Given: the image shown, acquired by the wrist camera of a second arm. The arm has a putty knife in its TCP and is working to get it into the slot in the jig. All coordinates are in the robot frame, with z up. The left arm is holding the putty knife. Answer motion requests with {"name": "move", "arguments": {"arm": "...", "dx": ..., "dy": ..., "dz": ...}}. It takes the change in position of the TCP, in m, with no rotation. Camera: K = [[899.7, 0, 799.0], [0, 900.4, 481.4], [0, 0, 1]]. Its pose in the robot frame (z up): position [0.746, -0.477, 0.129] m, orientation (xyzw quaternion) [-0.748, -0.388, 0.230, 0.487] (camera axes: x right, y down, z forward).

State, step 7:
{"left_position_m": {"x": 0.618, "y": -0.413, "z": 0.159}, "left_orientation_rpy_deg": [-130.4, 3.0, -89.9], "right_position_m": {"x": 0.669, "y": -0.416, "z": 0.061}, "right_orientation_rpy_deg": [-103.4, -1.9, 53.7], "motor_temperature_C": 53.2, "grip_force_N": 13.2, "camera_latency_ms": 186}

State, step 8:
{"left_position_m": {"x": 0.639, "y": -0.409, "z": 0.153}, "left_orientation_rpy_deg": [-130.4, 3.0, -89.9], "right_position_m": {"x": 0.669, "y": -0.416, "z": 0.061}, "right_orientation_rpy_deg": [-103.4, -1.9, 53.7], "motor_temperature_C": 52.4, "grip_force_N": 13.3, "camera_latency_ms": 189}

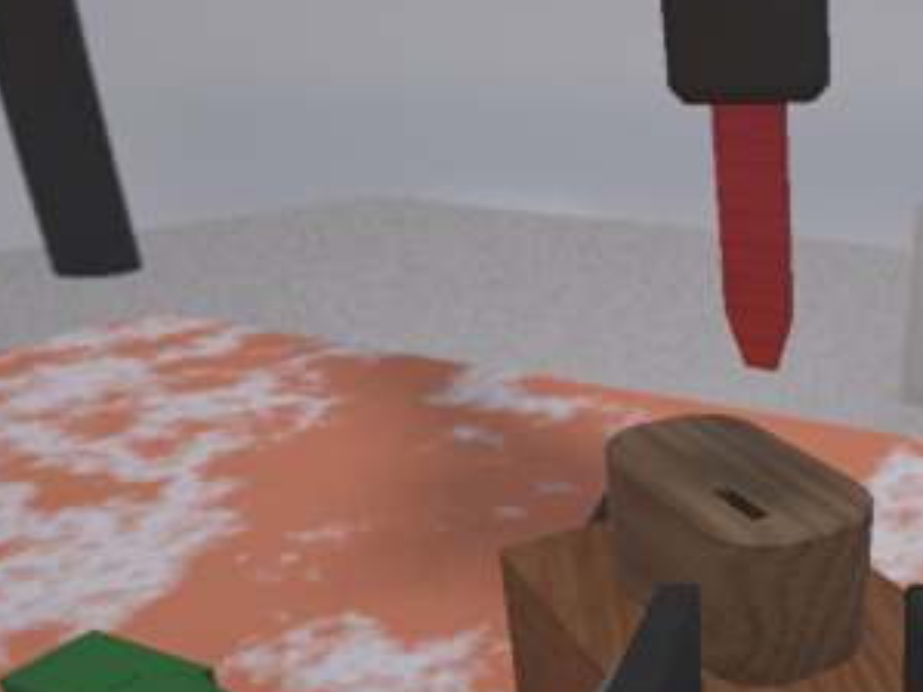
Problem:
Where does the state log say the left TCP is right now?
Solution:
{"x": 0.639, "y": -0.409, "z": 0.153}
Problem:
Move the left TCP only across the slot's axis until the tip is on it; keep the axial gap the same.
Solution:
{"name": "move", "arguments": {"arm": "left", "dx": -0.004, "dy": 0.000, "dz": 0.000}}
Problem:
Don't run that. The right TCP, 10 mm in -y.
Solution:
{"name": "move", "arguments": {"arm": "right", "dx": 0.000, "dy": -0.010, "dz": 0.000}}
